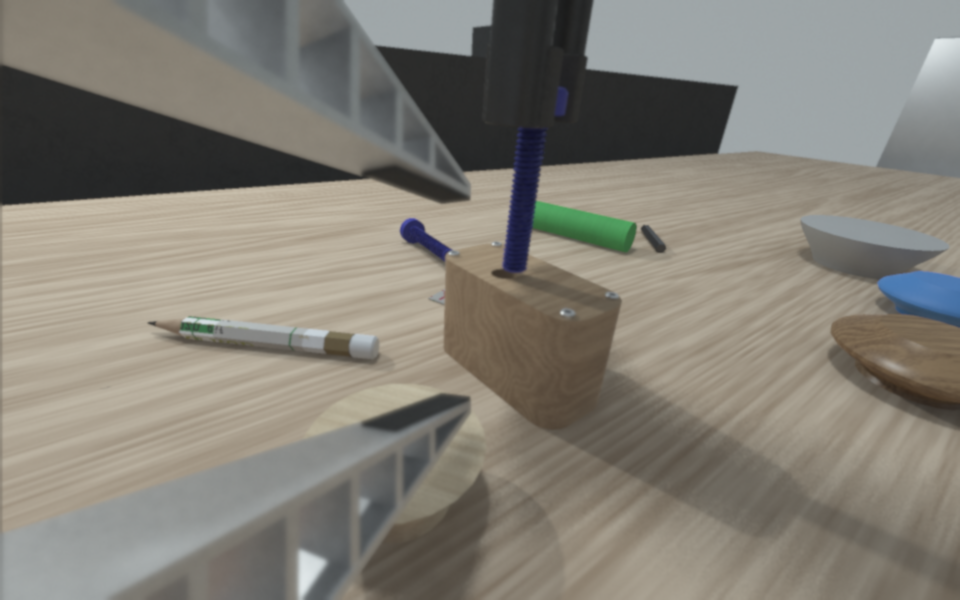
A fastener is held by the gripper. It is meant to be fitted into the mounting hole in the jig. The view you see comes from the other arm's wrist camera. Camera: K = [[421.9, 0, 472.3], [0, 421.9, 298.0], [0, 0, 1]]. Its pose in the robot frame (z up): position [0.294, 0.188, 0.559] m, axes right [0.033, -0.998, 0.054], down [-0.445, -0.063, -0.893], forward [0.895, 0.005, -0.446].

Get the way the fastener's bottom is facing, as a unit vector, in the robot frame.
[0.06, 0.02, -1.00]

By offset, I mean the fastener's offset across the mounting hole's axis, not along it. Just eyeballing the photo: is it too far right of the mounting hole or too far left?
It's too far right.

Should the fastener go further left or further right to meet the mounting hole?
left

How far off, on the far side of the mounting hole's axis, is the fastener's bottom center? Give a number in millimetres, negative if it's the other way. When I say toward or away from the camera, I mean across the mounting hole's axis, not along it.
-1.1

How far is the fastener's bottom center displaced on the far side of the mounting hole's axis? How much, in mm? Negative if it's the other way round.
-1.1

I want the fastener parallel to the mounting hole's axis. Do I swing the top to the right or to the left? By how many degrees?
Left, 1°

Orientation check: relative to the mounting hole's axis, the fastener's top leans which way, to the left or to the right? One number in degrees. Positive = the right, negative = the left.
1

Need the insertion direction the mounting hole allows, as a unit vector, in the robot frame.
[0.00, 0.00, -1.00]

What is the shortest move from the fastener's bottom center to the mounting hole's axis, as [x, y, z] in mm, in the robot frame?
[1.4, 3.6, 0.0]

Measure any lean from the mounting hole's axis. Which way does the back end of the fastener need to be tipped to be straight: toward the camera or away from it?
The back end needs to be tipped away from the camera.

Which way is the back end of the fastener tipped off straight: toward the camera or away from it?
The back end is tipped toward the camera.
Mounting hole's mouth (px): (504, 273)
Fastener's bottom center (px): (514, 267)
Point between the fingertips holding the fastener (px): (533, 121)
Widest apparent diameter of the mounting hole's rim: 27 px
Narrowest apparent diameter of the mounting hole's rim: 10 px
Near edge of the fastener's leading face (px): (513, 273)
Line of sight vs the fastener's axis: 65°
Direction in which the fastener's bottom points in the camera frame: [-0.07, 0.86, 0.50]
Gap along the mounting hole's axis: 3.4 mm
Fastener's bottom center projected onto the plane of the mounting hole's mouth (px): (513, 275)
